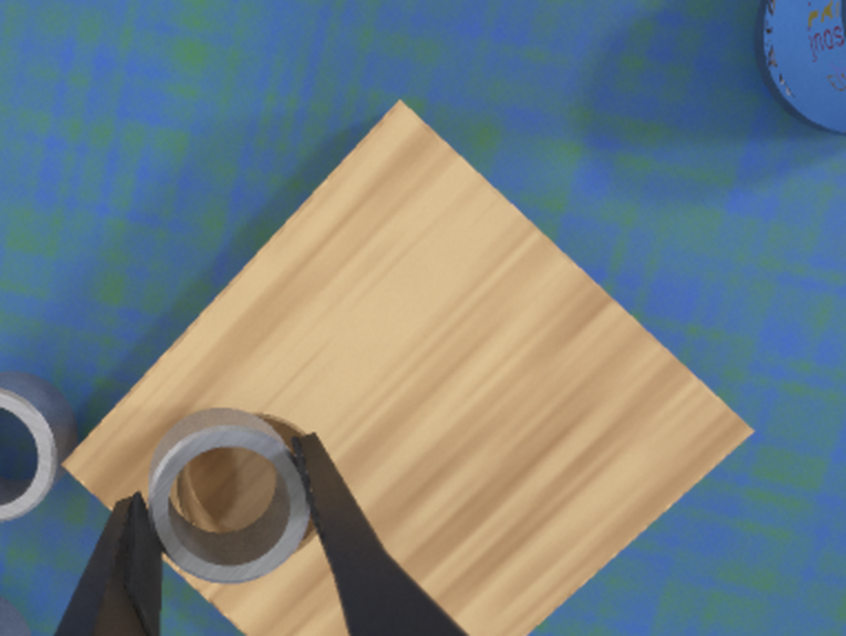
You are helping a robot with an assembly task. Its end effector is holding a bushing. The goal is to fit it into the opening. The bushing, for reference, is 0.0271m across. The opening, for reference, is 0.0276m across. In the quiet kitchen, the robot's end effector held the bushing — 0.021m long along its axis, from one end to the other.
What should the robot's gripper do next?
Swing the bushing's back end 7 deg left and 4 deg farther from the camera, pivoting on its leading end. Shift the bushing 6.3 mm right and 1.4 mm farther from the camera. Then push it straight in.
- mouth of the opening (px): [253, 489]
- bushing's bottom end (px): [221, 479]
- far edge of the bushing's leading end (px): [208, 549]
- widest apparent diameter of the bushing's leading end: 145 px
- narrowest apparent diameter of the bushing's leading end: 141 px
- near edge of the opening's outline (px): [267, 418]
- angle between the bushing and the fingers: 12 deg
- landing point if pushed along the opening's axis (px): [222, 475]
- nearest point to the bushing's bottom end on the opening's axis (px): [253, 493]
